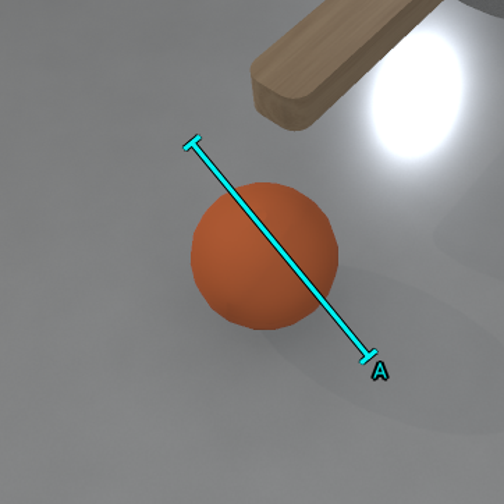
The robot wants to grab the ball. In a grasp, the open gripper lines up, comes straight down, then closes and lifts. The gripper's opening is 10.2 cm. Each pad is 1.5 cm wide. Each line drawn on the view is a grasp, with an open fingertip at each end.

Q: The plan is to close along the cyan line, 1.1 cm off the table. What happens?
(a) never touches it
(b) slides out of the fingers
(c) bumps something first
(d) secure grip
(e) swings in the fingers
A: d
